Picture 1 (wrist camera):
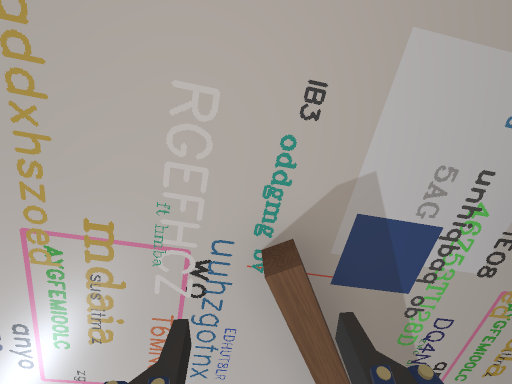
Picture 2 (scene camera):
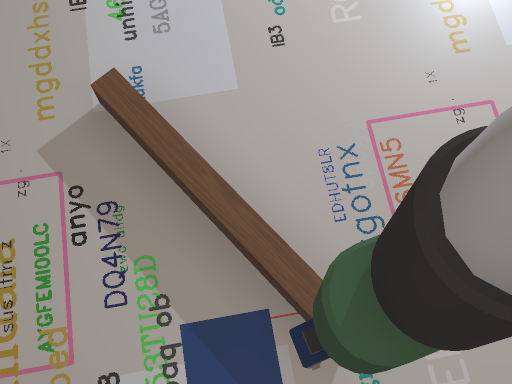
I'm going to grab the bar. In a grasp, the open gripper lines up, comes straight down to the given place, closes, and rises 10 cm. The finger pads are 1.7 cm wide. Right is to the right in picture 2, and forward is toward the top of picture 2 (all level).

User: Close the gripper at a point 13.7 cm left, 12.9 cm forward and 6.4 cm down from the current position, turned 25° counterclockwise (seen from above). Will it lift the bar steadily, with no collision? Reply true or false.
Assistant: true
